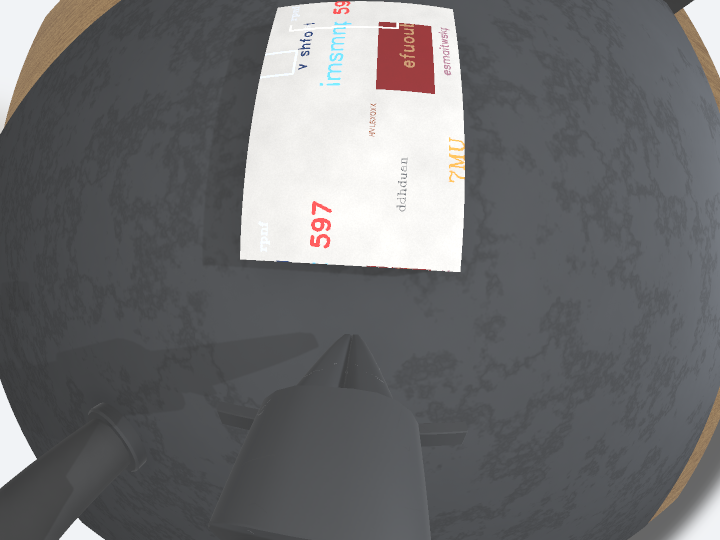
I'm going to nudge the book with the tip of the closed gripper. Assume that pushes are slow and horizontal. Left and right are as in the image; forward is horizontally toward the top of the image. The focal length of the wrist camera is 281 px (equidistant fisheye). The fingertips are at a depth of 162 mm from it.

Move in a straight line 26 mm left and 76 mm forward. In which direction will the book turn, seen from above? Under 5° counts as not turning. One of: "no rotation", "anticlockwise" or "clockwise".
clockwise

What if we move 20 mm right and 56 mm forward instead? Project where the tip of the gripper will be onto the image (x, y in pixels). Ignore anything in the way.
[387, 245]

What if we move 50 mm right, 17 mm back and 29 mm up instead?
[444, 389]

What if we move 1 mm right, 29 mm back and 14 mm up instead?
[351, 395]
